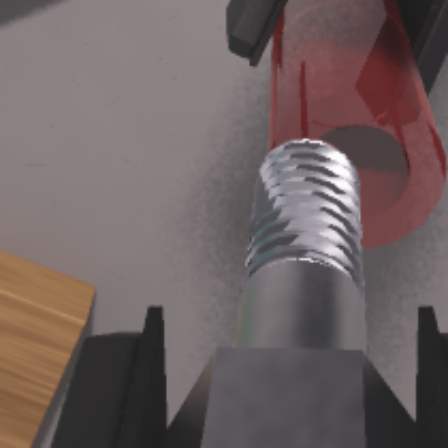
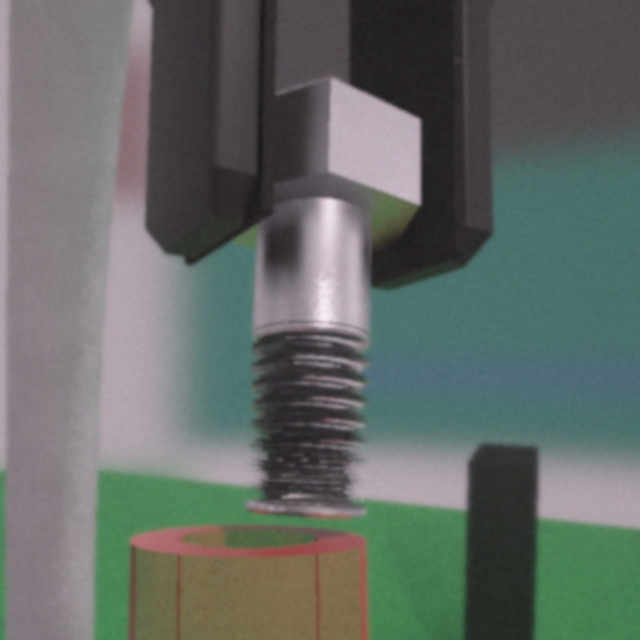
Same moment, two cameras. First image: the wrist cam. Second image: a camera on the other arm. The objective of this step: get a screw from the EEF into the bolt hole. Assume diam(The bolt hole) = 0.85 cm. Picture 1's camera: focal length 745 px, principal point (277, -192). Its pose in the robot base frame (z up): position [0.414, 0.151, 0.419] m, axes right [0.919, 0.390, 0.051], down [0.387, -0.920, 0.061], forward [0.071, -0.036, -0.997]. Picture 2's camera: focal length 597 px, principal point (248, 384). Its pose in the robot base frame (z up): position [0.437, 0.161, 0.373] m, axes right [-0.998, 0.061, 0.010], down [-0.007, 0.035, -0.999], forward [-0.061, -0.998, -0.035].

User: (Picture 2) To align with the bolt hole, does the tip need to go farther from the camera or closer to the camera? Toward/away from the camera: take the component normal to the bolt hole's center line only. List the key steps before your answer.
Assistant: Picture 2: tip at (304, 513), bolt hole at (248, 537)
Picture 1: tip at (307, 180), bolt hole at (356, 172)
Let g be the gap along the axis, d the offset away from picture 2's camera, and s the offset to the right in picture 2
s ≈ 3.5 mm
In picture 2 it looks 1.5 mm out along the axis: 0.99 g + 0.13 d - 0.01 s = 1.5
In picture 1 it looks -3.8 mm across the axis (right is positive): -0.61 d - 0.79 s = -3.8
Solving: g = 1.3 mm, d = 1.7 mm
Final answer: closer
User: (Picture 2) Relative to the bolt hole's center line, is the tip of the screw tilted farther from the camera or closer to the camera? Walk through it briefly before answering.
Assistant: Tip at (304, 513)
20 mm back along its center line: (314, 219)
If it were straight, that would be at (301, 214)
The difference has a component of 4.8 px farther from the camera
At about 5.88 px/mm, that's 4.8 / 5.88 = 0.8 mm
Its rear end leans asin(0.8 / 20) = 2° that way, so its tip points closer to the camera
Final answer: closer
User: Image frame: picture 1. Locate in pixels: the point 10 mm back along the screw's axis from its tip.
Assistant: (302, 290)
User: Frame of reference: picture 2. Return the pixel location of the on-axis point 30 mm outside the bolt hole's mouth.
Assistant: (248, 81)
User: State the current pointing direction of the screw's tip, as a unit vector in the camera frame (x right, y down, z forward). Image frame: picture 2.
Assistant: [-0.05, 0.99, -0.16]
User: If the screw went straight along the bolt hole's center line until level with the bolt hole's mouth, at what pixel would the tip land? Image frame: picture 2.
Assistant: (304, 534)
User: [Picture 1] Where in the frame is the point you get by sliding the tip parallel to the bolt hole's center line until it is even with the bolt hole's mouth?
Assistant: (307, 168)
